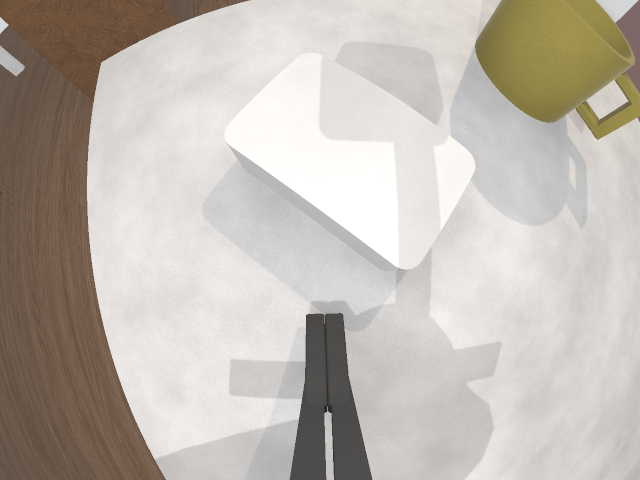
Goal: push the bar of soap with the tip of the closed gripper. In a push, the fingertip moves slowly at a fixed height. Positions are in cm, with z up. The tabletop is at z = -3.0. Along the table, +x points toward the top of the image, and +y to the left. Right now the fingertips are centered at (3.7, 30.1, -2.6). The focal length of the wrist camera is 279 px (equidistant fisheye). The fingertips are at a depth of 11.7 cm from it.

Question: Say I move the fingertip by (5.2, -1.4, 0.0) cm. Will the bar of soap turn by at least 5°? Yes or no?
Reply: Yes

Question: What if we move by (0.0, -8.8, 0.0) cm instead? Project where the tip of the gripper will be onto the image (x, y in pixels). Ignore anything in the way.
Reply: (499, 308)

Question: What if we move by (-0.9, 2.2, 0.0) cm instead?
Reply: (274, 339)
